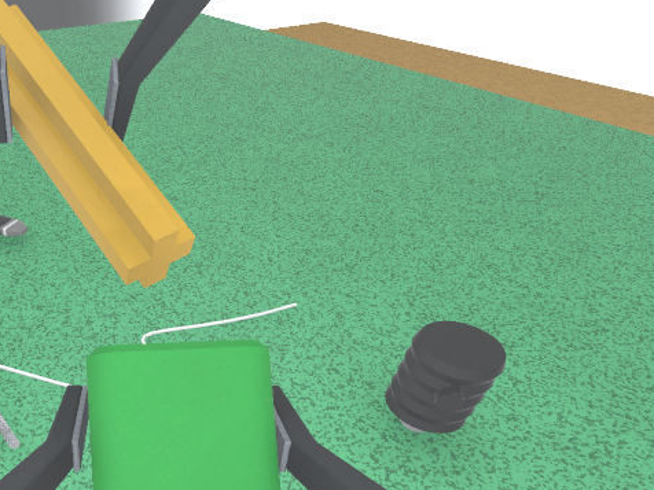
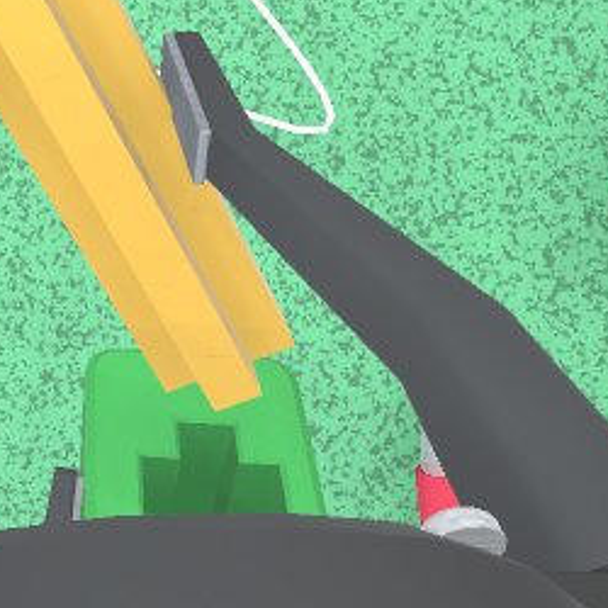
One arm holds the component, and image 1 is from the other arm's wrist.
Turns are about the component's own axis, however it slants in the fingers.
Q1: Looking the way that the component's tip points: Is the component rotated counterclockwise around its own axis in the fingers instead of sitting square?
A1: No
